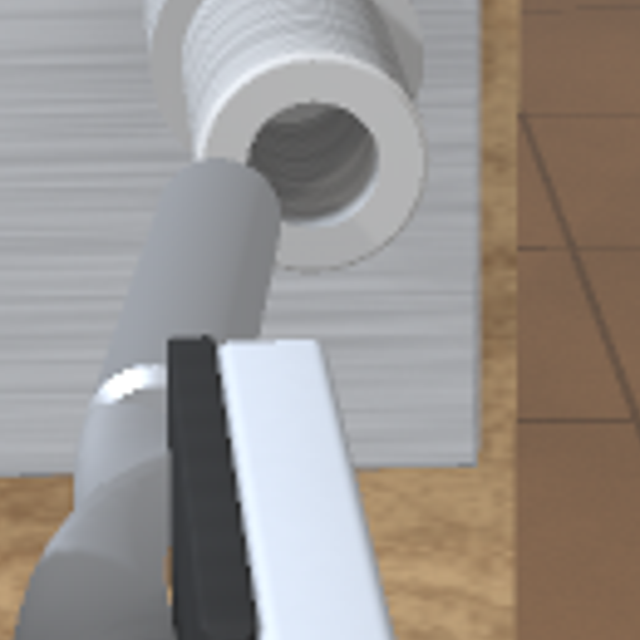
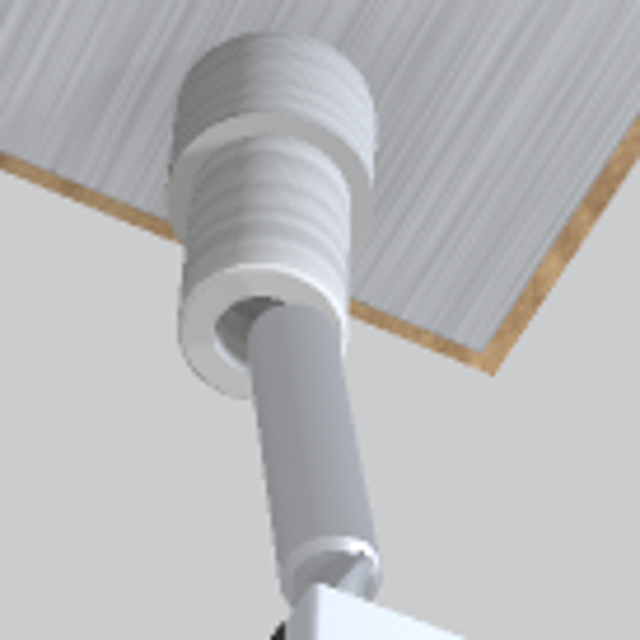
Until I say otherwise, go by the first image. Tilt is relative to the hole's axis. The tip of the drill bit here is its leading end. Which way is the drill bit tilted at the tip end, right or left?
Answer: Right

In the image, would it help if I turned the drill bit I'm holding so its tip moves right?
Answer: No

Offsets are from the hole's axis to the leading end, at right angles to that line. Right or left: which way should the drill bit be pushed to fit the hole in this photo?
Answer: It should be pushed to the right.

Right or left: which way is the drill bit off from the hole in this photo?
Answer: It's off to the left.

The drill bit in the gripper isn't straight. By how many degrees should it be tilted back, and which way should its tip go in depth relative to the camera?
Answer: 5°, tip toward the camera

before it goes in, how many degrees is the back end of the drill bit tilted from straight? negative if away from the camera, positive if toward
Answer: +5°

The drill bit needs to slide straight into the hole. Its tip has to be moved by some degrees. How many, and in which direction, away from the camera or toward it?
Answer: 5 degrees, toward the camera.
